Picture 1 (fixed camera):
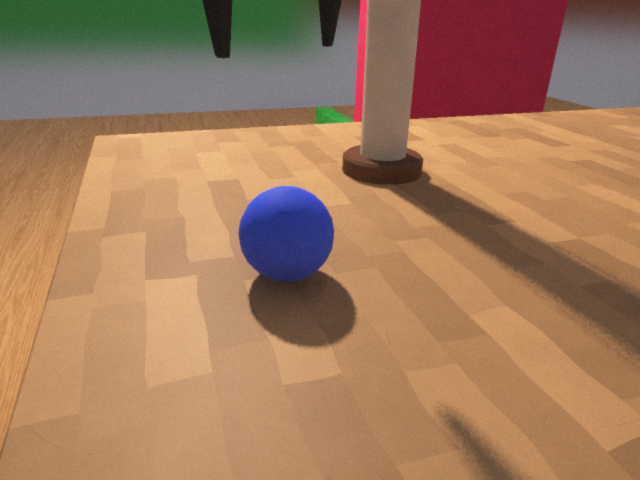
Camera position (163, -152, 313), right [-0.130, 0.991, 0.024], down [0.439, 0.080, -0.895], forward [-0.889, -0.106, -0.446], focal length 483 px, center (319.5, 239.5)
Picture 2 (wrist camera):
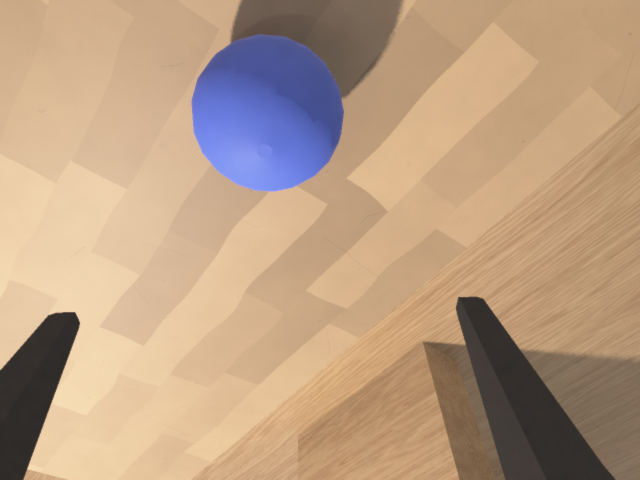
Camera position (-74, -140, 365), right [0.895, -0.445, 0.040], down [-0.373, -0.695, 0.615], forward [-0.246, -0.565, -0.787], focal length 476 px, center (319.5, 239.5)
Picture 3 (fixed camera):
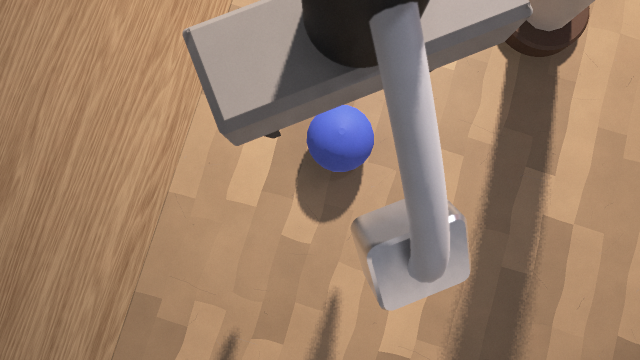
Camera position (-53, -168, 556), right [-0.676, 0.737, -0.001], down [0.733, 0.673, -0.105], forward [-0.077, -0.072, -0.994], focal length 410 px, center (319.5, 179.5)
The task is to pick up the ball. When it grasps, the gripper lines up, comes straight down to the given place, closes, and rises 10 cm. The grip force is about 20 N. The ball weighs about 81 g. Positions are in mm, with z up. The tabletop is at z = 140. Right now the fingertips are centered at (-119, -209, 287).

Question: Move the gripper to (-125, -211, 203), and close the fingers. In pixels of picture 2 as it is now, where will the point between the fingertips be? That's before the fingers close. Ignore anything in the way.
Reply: (267, 154)

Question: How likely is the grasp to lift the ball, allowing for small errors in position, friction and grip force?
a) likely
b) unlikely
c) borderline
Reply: b

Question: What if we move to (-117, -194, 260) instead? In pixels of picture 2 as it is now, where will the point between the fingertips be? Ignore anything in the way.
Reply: (251, 195)

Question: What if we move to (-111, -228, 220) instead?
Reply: (322, 198)

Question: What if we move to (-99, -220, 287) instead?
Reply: (363, 308)

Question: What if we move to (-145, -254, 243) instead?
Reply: (274, 319)
